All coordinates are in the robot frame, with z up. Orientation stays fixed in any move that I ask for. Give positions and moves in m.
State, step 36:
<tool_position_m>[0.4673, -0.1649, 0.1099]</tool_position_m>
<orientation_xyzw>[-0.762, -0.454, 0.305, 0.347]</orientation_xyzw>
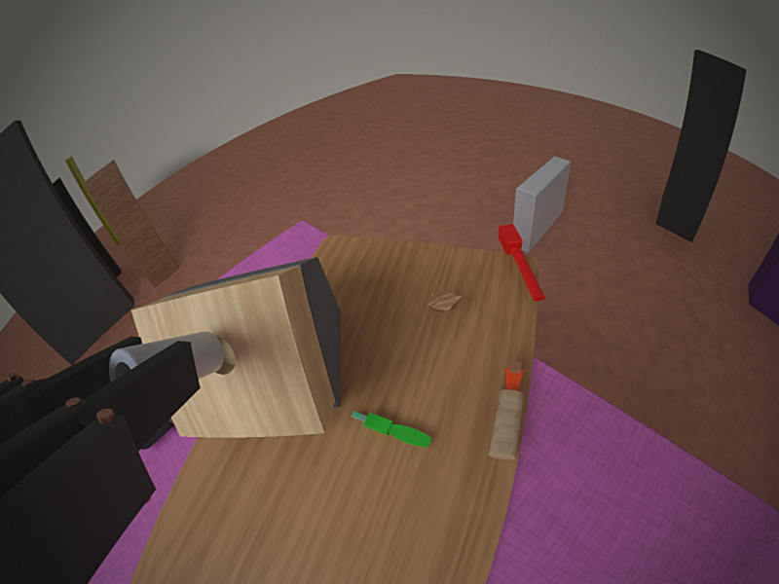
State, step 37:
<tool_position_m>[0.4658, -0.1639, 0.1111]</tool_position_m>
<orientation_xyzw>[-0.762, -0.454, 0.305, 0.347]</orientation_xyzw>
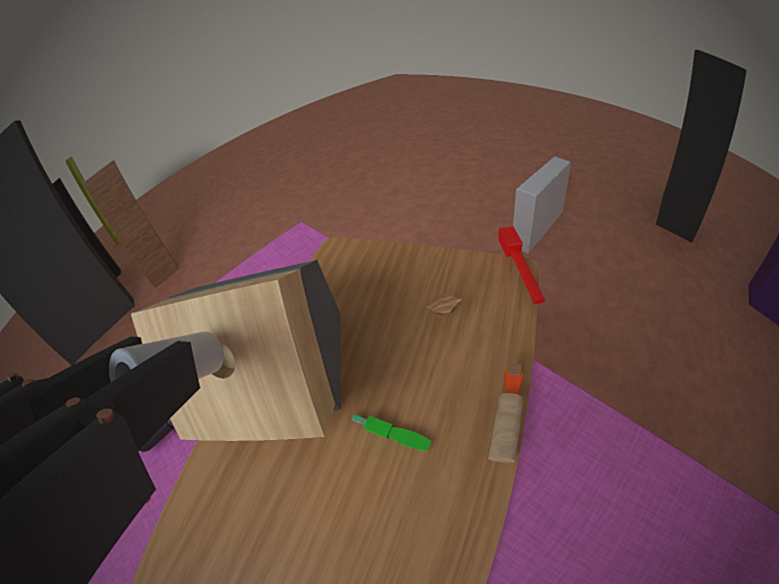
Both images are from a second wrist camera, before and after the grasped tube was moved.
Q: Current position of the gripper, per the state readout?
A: [0.4658, -0.1639, 0.1111]
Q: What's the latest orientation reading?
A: [-0.762, -0.454, 0.305, 0.347]
